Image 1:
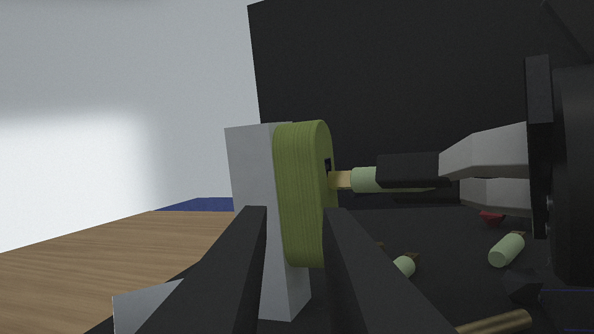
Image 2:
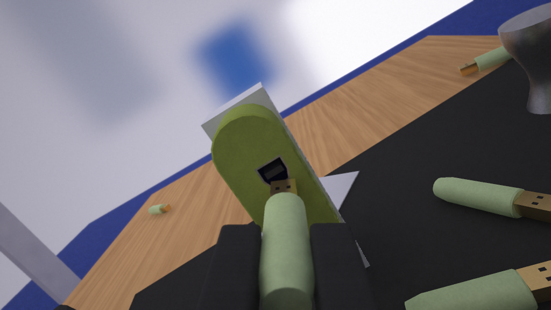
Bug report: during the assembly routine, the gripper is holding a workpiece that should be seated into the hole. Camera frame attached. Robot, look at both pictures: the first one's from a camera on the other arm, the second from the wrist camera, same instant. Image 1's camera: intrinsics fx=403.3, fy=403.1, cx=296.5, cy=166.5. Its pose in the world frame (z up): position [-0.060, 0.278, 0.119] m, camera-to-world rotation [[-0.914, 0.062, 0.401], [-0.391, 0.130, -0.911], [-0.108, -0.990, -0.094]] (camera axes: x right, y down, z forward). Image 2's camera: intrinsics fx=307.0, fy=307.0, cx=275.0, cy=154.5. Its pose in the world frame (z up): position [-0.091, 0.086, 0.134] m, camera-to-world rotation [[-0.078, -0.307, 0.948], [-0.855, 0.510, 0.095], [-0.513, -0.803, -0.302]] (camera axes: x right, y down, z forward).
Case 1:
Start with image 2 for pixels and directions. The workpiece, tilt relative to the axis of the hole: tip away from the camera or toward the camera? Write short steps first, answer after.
Tip at [284, 189]
30 mm back along its center line: [285, 247]
If it were straight, that would be at [297, 241]
The difference has a component of 4.0 px away from the camera
At about 3.55 px/mm, that's 4.0 / 3.55 = 1.1 mm
Its back end leans asin(1.1 / 30) = 2° that way, so its tip points toward the camera
=> Toward

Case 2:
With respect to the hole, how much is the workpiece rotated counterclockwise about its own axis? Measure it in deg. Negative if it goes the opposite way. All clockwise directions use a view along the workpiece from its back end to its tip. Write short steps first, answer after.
Across its tip, its midline runs from [272, 191] to [296, 187]
Matched to the hole, that would run from [274, 194] to [295, 184]
So it's rolled about 22° clockwise
=> -22

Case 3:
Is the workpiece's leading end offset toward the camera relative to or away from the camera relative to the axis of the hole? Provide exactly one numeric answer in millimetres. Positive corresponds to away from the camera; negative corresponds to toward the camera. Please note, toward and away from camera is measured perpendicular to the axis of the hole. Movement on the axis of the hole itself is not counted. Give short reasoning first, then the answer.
Image 2: tip at [284, 189], hole at [274, 173]
Image 1: tip at [330, 180], hole at [328, 167]
Let g be the gap along the axis, d the offset away from image 2's camera, and s the offset to the right in image 2
s ≈ 2.0 mm
In image 2 it looks 6.0 mm out along the axis: 0.37 g + 0.93 d - 0.03 s = 6.0
In image 1 it looks 0.7 mm out along the axis: 0.94 g - 0.07 d + 0.32 s = 0.7
Solving: g = 0.5 mm, d = 6.3 mm
=> 6.3

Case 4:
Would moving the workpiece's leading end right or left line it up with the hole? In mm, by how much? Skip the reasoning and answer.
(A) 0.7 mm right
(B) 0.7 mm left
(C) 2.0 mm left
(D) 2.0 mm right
C

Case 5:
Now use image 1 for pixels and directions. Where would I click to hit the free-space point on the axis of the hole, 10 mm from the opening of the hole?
[348, 165]

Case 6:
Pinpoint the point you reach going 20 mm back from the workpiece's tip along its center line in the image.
[371, 179]

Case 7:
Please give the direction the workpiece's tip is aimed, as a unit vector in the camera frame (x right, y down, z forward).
[-0.87, 0.04, 0.50]

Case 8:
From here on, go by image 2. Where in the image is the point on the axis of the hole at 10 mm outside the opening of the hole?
[276, 185]

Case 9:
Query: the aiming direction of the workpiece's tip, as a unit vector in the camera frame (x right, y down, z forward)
[0.02, -0.36, 0.93]

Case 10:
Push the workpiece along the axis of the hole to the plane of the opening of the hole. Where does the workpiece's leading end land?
[284, 188]

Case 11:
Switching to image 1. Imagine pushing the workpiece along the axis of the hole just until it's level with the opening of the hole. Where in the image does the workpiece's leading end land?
[329, 180]

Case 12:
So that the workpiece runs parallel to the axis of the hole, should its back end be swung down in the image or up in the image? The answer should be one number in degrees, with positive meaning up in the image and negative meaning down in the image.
1
